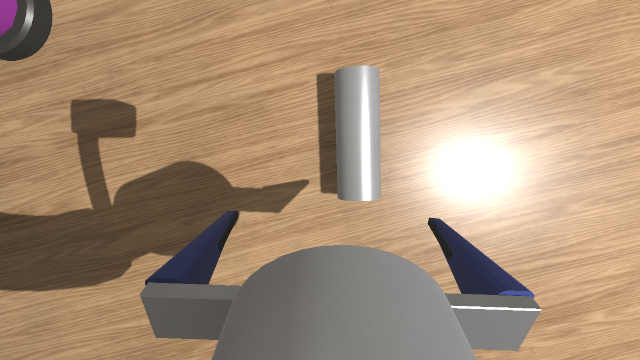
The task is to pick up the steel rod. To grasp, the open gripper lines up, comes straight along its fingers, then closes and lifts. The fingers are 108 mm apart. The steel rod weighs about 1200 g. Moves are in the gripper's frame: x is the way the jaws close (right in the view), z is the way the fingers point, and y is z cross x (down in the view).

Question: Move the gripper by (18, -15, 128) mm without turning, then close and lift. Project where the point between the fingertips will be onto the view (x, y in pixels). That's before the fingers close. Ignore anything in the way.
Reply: (349, 129)

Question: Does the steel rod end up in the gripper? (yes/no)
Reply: yes
